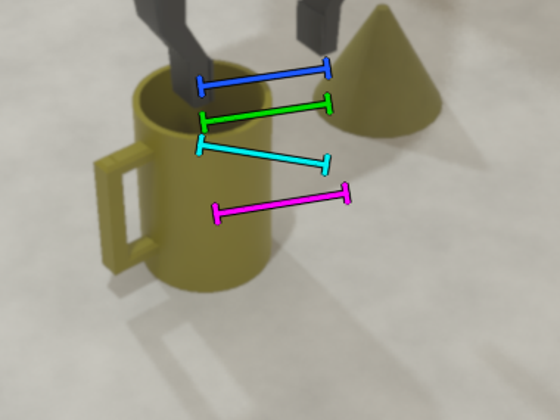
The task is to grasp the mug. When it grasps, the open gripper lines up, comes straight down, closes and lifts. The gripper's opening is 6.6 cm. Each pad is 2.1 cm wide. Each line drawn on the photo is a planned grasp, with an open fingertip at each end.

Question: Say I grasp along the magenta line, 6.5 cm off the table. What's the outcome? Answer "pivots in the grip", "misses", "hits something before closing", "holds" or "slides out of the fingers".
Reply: misses
